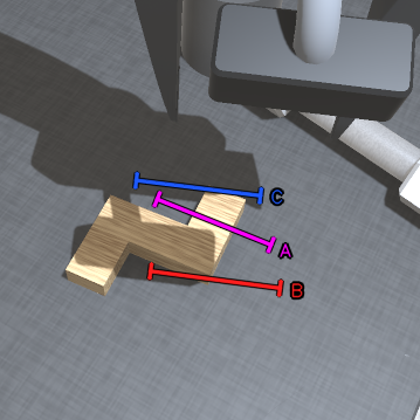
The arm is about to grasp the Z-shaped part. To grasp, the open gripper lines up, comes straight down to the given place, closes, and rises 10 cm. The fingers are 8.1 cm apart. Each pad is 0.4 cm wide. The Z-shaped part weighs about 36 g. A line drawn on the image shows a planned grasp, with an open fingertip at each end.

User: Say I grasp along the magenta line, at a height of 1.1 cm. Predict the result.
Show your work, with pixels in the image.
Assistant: Open fingertips: (157, 199) and (270, 244)
Way in: clear.
The fingers overlap it by 0.4 cm from their tips.
Width at the pads: 2.5 cm
Once gripped, the pads press on it head-on.
Weight: about 36 g
Center of mass: (158, 239), 3.7 cm horizontally from the middle of where it's gripped
The pads can hold that.
Answer: It's held firmly, and lifts cleanly.
